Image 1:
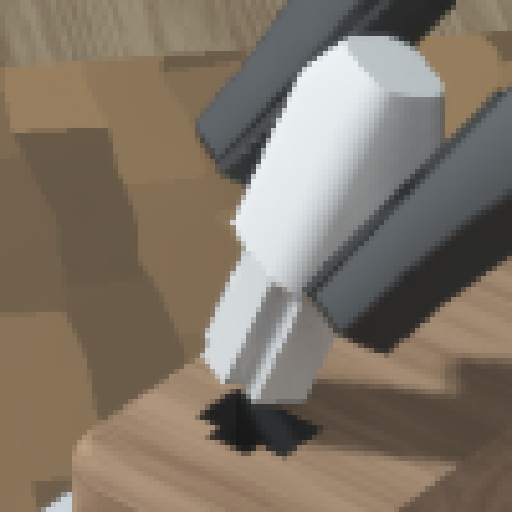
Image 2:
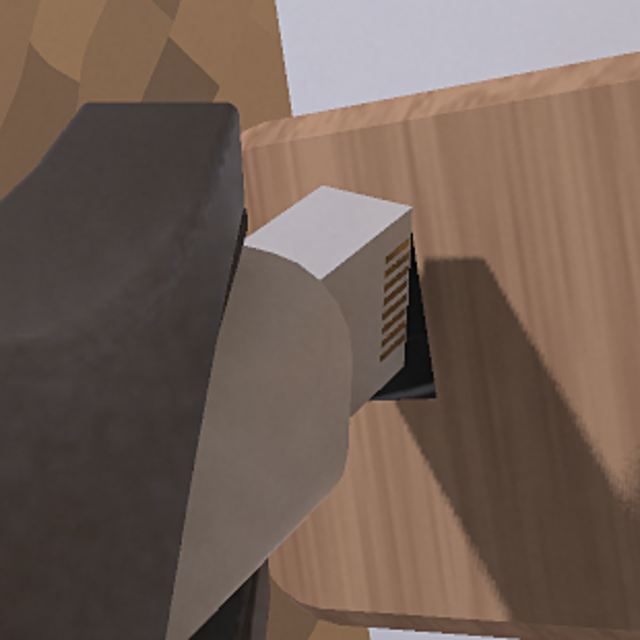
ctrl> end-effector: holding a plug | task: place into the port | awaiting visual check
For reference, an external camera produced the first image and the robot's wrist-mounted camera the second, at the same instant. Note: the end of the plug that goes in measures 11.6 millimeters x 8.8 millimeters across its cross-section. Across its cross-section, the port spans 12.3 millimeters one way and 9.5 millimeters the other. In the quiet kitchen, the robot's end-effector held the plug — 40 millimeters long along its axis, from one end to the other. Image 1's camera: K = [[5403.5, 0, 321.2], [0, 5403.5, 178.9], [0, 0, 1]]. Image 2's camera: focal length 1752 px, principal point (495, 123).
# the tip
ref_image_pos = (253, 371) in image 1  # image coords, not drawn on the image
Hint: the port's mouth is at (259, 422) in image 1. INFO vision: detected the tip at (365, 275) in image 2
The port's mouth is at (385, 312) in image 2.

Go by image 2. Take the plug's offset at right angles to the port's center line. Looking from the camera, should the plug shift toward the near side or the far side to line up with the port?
Far side
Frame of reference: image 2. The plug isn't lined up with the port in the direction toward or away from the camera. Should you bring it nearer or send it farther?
Farther
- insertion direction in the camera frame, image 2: [0.63, -0.08, 0.77]
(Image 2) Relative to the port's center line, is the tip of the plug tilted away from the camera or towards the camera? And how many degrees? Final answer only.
away, 12°
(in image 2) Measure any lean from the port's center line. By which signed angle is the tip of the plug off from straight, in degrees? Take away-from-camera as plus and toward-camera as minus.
+12°
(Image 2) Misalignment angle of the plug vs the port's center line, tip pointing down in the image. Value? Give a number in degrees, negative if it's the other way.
-16
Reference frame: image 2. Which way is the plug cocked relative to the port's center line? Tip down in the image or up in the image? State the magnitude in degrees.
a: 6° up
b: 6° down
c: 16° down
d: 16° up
d
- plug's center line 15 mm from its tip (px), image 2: (248, 370)
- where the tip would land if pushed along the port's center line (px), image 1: (252, 402)
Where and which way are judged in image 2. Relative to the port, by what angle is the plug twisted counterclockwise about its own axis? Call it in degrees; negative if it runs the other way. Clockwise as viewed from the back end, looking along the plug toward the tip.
-22
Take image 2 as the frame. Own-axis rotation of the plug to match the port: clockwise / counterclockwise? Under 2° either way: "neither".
counterclockwise
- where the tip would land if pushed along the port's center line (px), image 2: (405, 266)
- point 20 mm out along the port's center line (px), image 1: (265, 265)
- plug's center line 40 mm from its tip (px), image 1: (392, 69)
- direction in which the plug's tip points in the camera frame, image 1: [-0.37, 0.80, 0.47]
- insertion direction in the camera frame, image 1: [-0.03, 0.85, 0.52]
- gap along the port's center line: 4 mm
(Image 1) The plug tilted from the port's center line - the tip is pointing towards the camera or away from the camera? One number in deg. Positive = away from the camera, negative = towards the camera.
-1
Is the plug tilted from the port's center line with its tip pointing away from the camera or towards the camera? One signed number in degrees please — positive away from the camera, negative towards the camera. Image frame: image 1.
-1
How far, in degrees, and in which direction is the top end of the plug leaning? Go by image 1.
20° to the right
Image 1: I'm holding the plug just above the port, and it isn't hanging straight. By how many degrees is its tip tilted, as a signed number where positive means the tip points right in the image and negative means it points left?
-20°
